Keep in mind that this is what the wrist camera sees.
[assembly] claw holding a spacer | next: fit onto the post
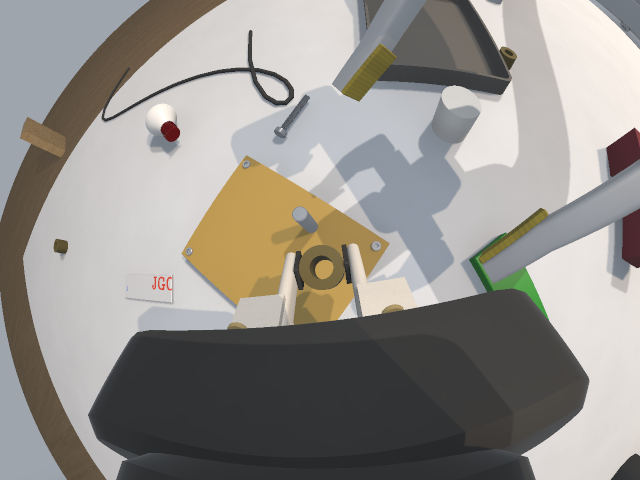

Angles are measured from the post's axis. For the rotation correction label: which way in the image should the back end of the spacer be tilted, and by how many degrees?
Left, 4°

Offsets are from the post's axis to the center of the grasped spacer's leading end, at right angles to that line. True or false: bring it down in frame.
False

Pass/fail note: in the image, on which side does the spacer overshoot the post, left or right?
Right

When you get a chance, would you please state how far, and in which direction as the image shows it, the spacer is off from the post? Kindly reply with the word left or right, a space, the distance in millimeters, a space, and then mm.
right 13 mm

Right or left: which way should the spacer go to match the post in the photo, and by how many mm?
Left, 13 mm
